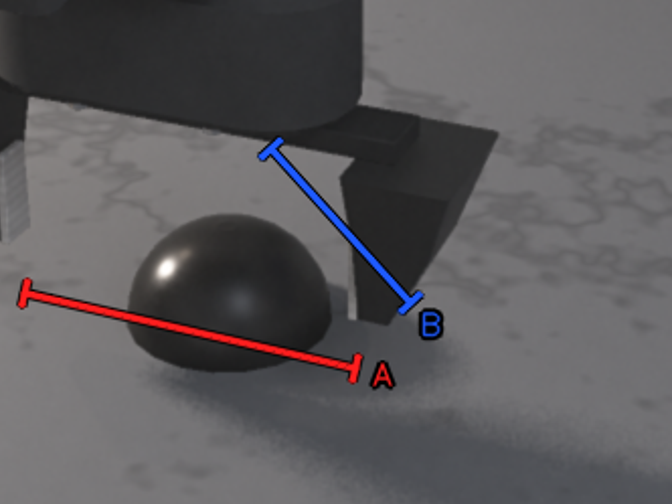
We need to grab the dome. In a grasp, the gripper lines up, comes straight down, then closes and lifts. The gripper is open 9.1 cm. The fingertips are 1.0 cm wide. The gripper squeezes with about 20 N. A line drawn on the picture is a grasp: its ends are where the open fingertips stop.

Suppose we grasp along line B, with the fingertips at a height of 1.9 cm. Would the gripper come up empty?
Yes
